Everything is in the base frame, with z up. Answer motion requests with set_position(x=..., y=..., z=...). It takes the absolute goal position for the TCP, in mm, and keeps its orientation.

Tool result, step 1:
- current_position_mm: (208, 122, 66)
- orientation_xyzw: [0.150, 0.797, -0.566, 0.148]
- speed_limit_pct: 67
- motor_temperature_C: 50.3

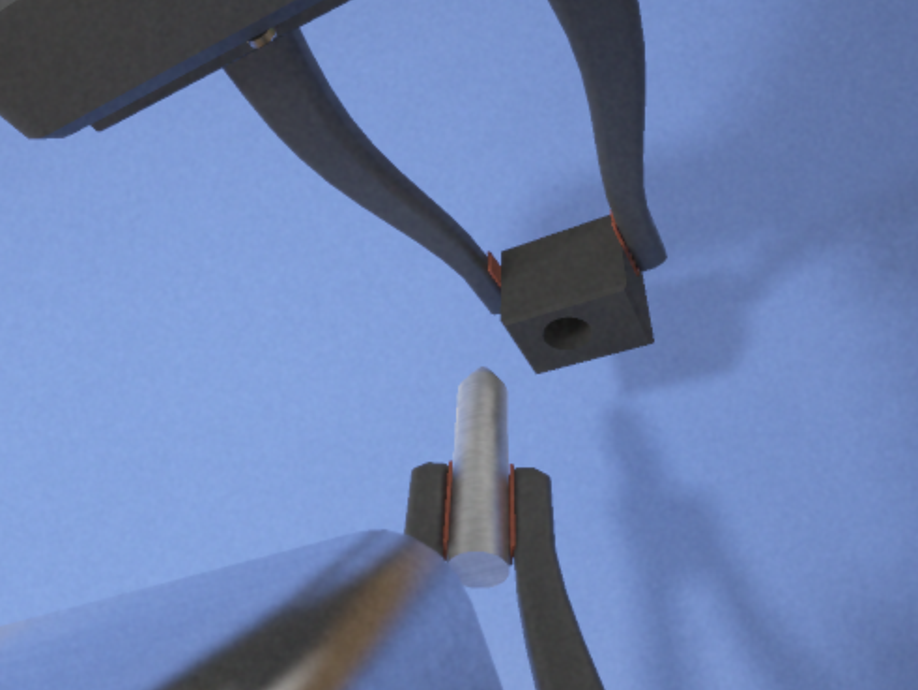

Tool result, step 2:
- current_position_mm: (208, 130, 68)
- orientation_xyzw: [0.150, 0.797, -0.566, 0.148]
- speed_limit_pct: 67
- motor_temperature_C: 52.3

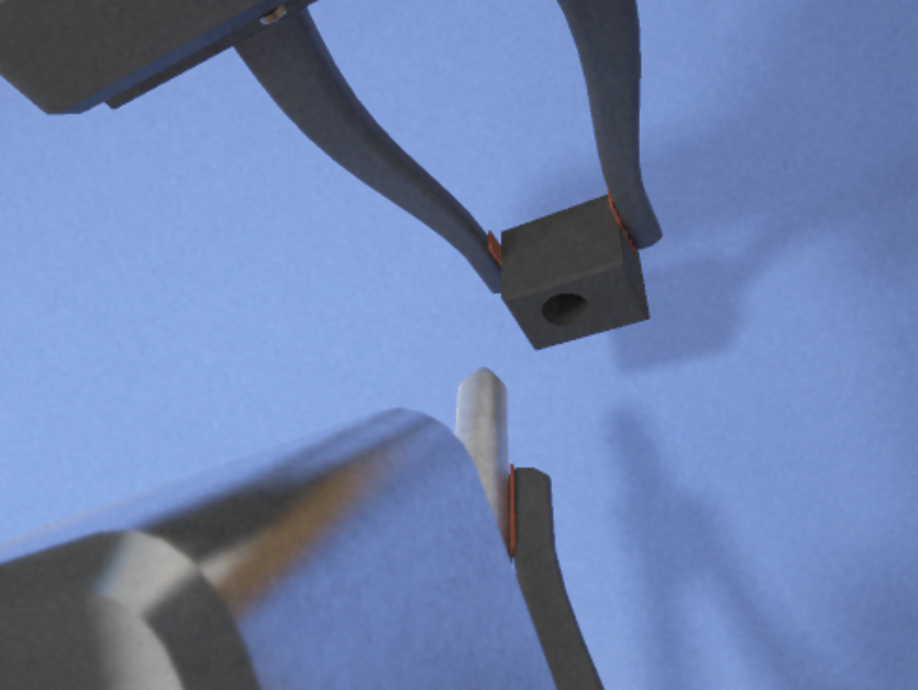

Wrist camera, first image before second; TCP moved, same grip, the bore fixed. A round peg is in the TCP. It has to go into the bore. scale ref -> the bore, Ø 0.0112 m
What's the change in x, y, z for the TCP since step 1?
(0, 8, 2)
